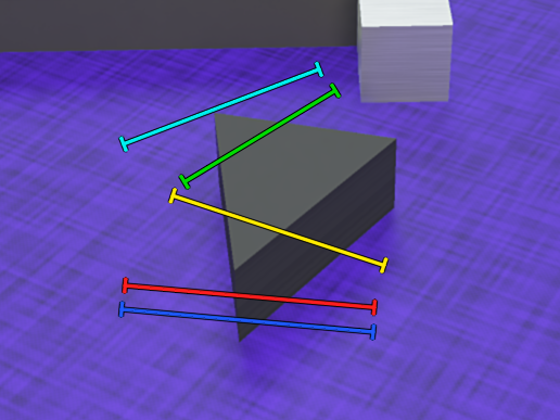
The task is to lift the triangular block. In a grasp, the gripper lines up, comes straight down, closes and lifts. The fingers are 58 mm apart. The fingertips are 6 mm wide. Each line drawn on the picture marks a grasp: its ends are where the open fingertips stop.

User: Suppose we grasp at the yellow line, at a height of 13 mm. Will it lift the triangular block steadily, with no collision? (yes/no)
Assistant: yes
